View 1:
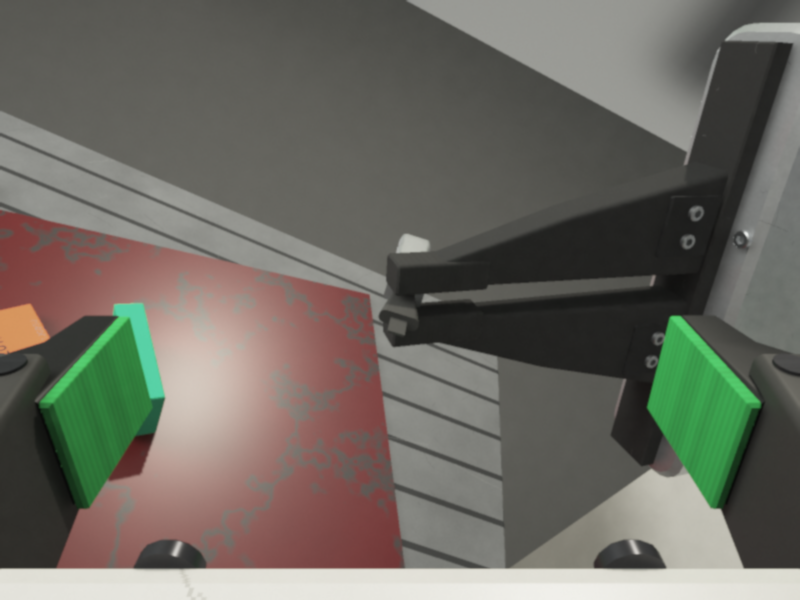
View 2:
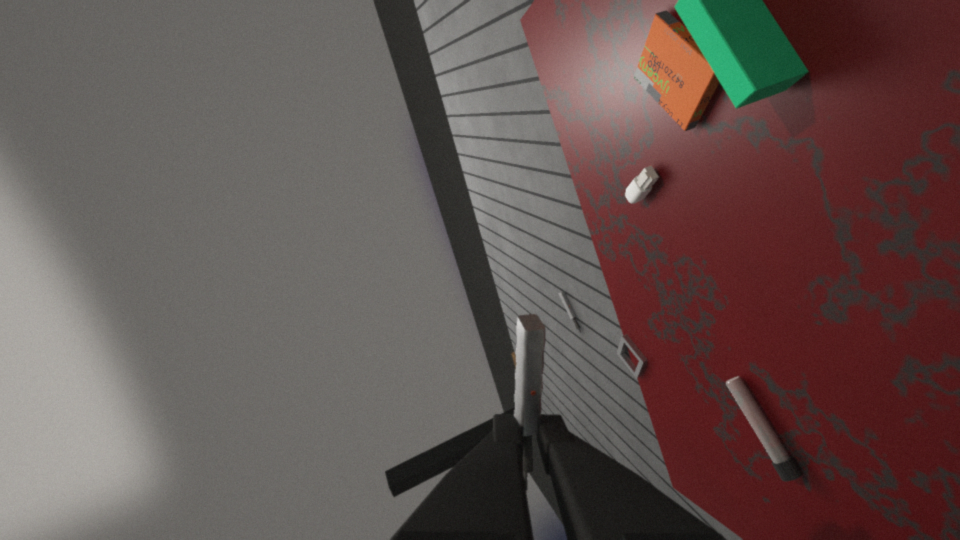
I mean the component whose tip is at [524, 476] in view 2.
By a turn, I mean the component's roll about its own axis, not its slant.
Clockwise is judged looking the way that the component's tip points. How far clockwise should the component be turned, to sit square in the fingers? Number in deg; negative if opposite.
13
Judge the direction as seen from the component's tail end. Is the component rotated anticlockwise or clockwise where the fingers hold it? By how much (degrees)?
anticlockwise, 13°
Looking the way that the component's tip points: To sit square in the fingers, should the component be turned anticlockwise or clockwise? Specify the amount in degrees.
clockwise, 13°
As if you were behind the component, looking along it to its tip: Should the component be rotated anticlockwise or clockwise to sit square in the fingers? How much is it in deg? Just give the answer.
clockwise, 13°
